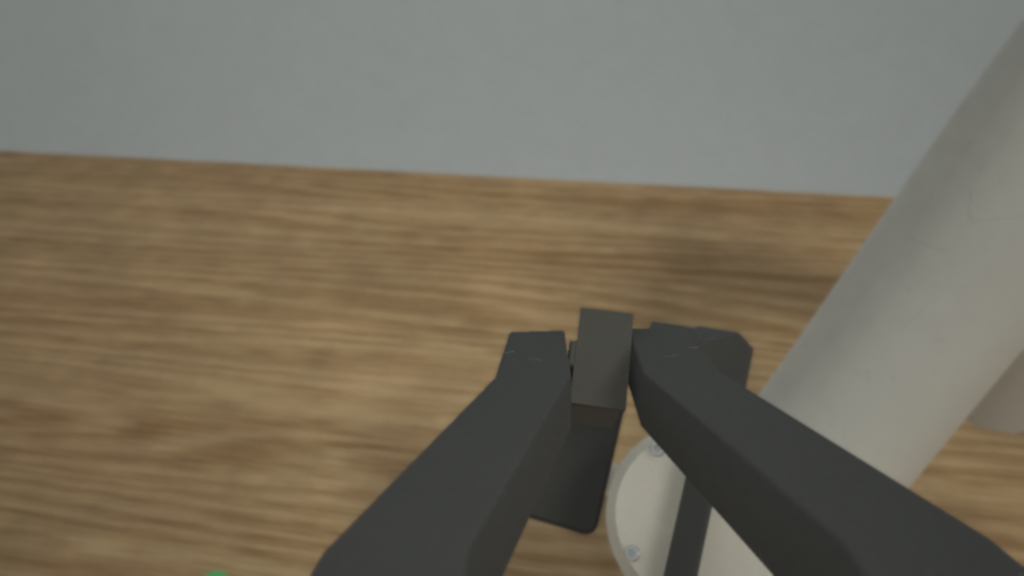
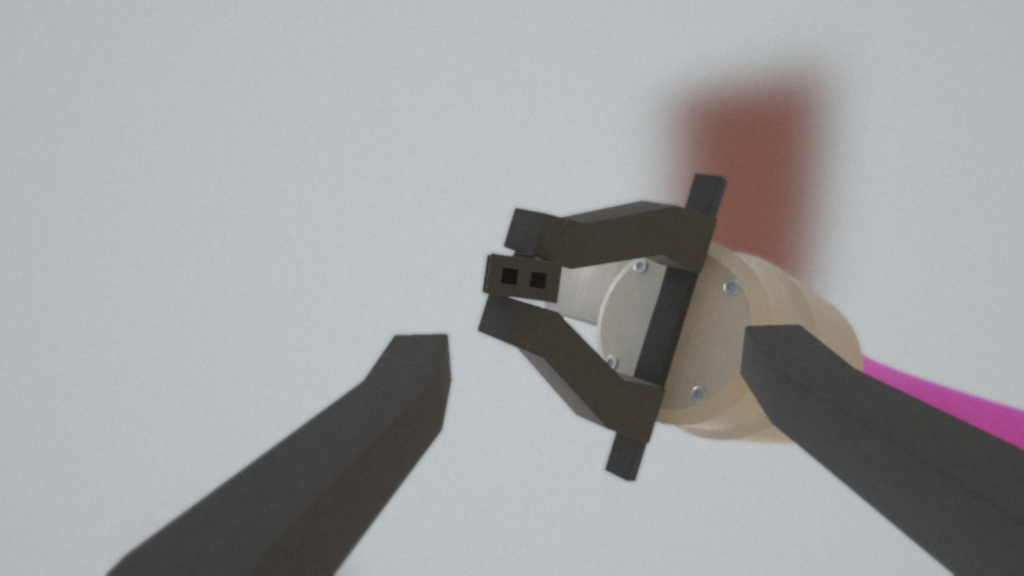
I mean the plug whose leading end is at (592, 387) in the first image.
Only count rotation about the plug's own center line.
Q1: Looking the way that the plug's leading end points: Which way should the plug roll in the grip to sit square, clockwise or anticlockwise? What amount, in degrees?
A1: 9 deg anticlockwise
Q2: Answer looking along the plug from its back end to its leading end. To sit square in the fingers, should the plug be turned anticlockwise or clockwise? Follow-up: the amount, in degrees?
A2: 9 deg anticlockwise
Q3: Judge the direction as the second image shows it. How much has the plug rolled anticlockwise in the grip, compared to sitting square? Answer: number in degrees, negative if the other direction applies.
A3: +9
